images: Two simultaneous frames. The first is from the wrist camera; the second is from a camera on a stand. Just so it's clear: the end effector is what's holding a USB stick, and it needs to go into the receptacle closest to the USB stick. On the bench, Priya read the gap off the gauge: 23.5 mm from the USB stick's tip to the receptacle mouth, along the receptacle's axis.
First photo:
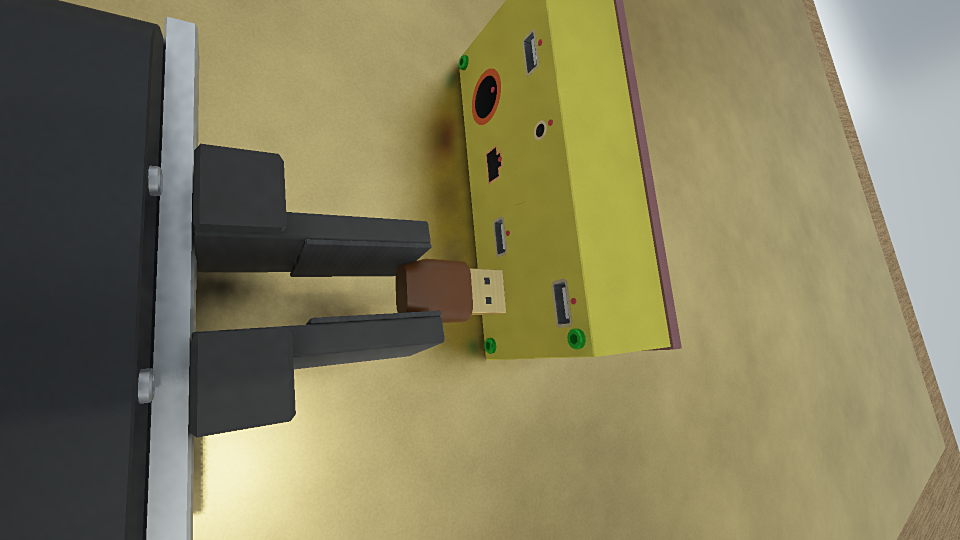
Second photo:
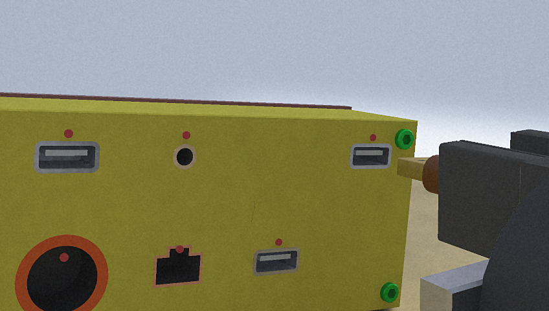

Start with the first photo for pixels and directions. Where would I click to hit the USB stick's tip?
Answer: (500, 292)

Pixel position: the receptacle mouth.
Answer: (561, 303)

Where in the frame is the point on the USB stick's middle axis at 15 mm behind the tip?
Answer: (453, 291)

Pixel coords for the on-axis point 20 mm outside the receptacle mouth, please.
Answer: (509, 305)

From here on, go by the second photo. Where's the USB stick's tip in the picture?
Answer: (415, 165)

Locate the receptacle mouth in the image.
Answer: (370, 156)

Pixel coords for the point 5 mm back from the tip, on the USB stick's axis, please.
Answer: (427, 168)

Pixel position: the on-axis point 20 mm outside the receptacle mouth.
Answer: (416, 167)

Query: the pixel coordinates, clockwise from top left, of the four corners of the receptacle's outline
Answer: (353, 147), (389, 147), (387, 165), (352, 165)

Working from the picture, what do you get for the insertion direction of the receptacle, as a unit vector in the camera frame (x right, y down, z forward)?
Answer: [-0.50, -0.15, 0.85]

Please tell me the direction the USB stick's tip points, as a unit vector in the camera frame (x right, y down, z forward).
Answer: [-0.47, -0.13, 0.87]

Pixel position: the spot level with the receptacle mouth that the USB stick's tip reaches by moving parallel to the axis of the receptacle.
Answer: (361, 152)

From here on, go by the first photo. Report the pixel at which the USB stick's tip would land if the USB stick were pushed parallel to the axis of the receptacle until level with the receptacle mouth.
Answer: (562, 291)

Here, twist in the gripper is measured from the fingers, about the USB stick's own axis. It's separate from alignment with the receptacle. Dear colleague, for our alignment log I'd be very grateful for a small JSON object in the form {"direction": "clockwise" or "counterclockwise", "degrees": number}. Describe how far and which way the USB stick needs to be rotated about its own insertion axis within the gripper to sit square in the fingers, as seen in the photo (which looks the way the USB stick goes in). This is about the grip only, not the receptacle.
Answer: {"direction": "counterclockwise", "degrees": 6}

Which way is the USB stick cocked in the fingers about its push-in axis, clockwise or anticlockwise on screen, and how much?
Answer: clockwise, 6°

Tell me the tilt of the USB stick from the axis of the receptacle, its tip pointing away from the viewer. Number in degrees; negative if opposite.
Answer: 1

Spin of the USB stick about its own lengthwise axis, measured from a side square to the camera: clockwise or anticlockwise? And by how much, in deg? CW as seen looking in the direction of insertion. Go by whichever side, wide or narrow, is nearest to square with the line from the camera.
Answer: 10° anticlockwise

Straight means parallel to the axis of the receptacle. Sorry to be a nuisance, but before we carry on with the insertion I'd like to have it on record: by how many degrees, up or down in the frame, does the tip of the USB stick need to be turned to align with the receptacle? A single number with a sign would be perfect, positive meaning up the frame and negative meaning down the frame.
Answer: +2°

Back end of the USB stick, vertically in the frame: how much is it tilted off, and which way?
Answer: 2°, up

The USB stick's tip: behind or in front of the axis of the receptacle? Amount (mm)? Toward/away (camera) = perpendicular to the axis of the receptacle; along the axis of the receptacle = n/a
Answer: 0.6 mm in front
